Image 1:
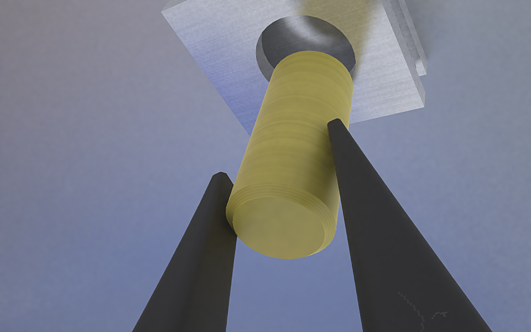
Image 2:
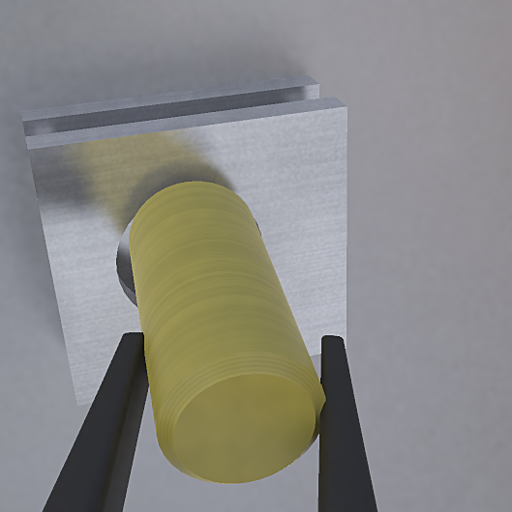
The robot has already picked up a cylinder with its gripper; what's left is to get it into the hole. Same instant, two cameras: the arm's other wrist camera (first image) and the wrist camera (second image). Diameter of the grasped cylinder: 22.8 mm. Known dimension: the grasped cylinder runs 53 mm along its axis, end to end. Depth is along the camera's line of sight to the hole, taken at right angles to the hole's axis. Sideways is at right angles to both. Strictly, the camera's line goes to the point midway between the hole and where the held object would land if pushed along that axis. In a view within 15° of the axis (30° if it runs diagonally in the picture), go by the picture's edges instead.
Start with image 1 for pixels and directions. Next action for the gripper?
Tilt the cylinder's back end 2 degrees to the left and 6 degrees away from the viewer, pivoting on its leading end. Move the cylinder 4.0 mm to the left and 4.8 mm toward the viewer. Then push it straight in.
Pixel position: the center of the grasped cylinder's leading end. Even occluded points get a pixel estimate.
[312, 83]
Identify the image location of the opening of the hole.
[304, 60]
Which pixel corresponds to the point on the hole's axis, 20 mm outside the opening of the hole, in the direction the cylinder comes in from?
[288, 108]
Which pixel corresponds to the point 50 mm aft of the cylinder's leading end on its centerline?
[281, 217]
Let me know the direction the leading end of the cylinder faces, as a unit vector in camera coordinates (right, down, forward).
[0.20, -0.67, 0.72]
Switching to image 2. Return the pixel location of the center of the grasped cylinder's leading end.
[192, 233]
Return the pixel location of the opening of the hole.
[191, 258]
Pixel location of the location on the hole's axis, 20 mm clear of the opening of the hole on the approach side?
[217, 310]
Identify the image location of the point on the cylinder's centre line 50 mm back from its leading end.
[241, 414]
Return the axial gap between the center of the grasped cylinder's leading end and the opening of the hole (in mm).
2.5 mm
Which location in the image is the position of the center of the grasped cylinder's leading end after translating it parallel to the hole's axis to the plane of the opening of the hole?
[189, 228]
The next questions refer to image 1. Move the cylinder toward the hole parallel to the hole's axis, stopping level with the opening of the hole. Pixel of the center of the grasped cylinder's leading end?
[313, 78]
